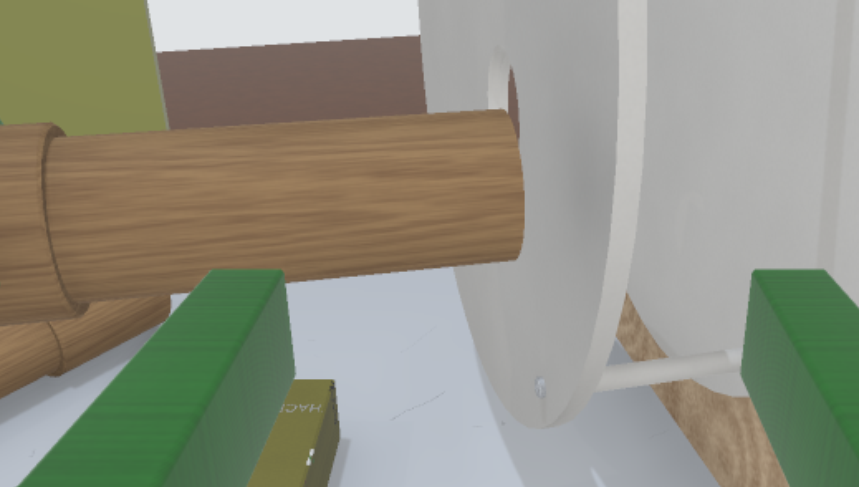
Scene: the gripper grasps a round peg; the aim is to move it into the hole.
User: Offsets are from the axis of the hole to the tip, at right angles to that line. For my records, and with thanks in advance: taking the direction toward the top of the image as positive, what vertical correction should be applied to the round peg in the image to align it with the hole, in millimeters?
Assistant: +12.6 mm

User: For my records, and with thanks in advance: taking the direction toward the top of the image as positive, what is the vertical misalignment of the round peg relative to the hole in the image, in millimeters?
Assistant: -12.6 mm

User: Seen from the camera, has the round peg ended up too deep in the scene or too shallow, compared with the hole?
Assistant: Too shallow

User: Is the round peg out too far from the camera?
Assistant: No

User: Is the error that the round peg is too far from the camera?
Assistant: No
